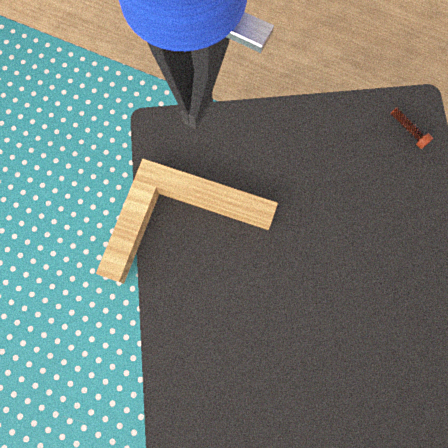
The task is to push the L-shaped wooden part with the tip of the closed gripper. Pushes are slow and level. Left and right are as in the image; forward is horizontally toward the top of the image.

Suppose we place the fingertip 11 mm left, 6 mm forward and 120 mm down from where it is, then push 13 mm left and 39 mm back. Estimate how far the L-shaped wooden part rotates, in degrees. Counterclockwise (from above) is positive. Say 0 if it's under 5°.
0
